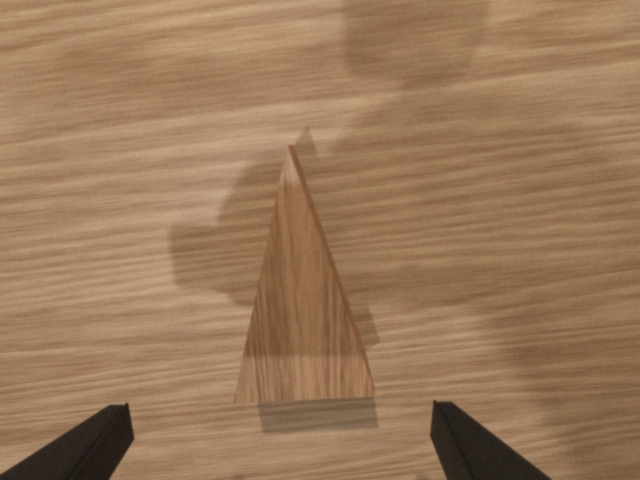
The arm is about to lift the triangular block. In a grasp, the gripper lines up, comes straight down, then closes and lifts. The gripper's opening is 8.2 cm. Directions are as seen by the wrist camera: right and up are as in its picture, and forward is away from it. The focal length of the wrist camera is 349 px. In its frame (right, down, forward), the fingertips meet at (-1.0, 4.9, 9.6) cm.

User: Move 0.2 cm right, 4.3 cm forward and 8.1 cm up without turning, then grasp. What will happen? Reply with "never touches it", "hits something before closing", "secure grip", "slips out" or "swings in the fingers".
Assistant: secure grip

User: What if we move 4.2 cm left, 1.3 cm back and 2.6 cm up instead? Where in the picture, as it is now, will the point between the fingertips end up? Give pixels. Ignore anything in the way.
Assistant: (98, 339)

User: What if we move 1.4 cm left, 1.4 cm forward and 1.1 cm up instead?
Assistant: (240, 362)

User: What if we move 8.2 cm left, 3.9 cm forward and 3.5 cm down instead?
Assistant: (80, 457)

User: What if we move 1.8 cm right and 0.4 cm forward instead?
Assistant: (348, 412)
